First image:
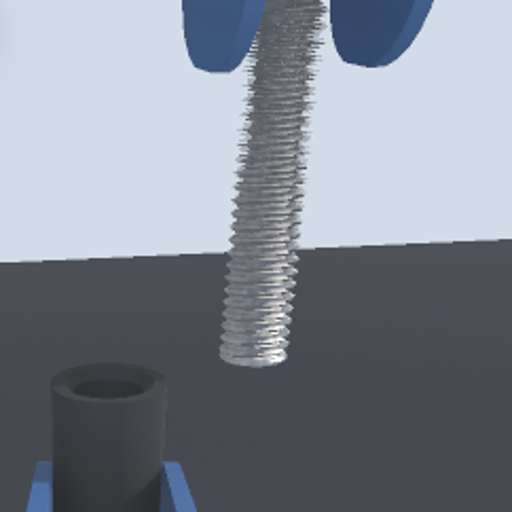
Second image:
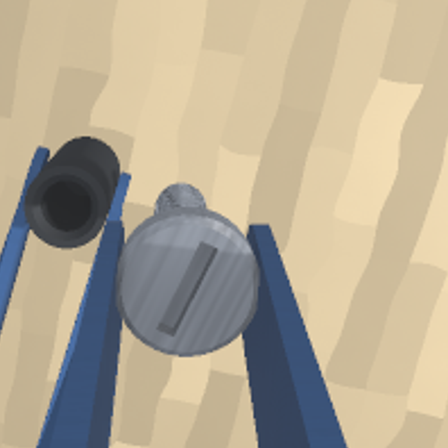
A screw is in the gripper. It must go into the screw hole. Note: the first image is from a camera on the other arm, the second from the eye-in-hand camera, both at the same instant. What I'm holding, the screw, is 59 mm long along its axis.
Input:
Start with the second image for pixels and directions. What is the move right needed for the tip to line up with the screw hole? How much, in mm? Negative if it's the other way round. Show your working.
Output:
Tip at (180,207), screw hole at (65,207)
Gap along the axis ≈ 0.9 mm
Pushed straight in, it lands at (180,206)
Its miss has a component of 114.7 px right
Scale that way ≈ 5.08 px/mm
Offset = 114.7 / 5.08 = 22.6 mm
Answer: -22.6
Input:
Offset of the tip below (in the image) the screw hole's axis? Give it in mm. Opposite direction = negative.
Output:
-0.8
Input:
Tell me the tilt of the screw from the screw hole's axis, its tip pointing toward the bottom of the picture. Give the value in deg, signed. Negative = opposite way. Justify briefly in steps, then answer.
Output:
Tip at (180,207)
50 mm back along its center line: (185,272)
If it were straight, that would be at (180,286)
The difference has a component of 14.7 px toward the top of the picture
At about 6.89 px/mm, that's 14.7 / 6.89 = 2.1 mm
Its back end leans asin(2.1 / 50) = 2° that way, so its tip points toward the bottom of the picture
Answer: 2
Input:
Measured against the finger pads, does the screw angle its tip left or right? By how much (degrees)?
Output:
0°
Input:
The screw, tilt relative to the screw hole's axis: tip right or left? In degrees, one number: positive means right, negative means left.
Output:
-1
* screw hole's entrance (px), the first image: (108,381)
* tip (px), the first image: (252,357)
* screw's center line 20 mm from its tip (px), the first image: (266,215)
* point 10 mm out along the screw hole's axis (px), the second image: (58,219)
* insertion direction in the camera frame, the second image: [0.11, -0.35, 0.93]
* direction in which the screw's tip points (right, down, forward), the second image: [0.10, -0.31, 0.94]
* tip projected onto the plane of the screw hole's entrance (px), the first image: (251,363)
